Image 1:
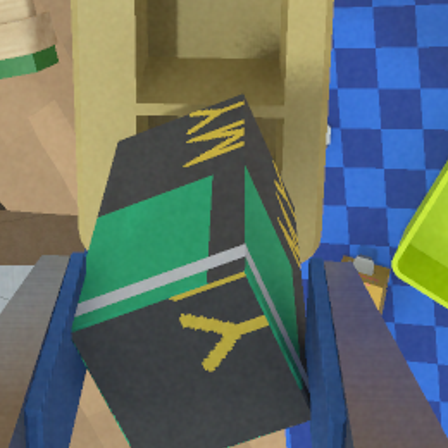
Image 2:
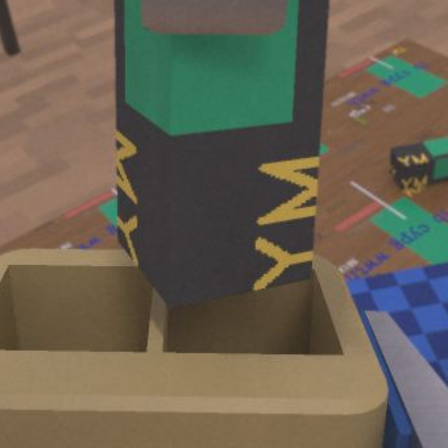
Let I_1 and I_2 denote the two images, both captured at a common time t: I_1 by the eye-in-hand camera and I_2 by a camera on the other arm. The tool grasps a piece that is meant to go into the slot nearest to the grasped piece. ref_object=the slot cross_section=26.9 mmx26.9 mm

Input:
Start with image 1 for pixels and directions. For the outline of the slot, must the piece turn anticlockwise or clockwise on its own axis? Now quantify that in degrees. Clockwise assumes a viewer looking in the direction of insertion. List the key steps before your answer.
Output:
Across its tip, its midline runs from x=146, y=196 to x=269, y=150
Matched to the slot, that would run from x=140, y=172 to x=274, y=175
So it's rolled about 24° anticlockwise
Final answer: clockwise, 24 degrees
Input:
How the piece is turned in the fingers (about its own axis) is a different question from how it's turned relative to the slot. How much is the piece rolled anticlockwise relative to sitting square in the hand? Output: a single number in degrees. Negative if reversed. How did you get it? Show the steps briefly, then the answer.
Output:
Across its tip, its midline runs from x=146, y=196 to x=269, y=150
Square in the fingers, that would run from x=140, y=172 to x=274, y=175
So it's rolled about 24° anticlockwise
Final answer: 24
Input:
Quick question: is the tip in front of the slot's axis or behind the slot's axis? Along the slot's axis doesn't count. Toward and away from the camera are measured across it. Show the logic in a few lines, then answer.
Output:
Image 1: tip at x=207, y=173, slot at x=209, y=182
Image 2: tip at x=209, y=260, slot at x=246, y=306
Let g be the gap along the axis, d the offset away from image 1's camera, and s the offset to the right in image 1
s ≈ -0.5 mm
In image 1 it looks -1.6 mm out along the axis: 0.48 g + 0.88 d = -1.6
In image 2 it looks 6.8 mm out along the axis: 0.86 g + 0.02 d + 0.5 s = 6.8
Solving: g = 8.3 mm, d = -6.4 mm
Final answer: in front
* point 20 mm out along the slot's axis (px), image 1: x=205, y=241
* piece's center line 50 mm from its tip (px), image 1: x=194, y=363
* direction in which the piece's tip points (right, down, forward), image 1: [0.02, -0.30, 0.95]
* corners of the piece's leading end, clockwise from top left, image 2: x=117, y=242, x=240, y=221, x=311, y=280, x=169, y=310
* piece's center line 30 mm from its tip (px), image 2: x=213, y=79
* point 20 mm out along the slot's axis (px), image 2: x=251, y=193
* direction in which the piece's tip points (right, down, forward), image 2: [-0.01, 0.96, 0.27]
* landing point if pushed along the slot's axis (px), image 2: x=208, y=306
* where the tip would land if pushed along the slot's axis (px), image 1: x=208, y=151
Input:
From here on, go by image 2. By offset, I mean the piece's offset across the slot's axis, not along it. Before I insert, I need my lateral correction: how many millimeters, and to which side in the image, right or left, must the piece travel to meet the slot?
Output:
6.3 mm, right
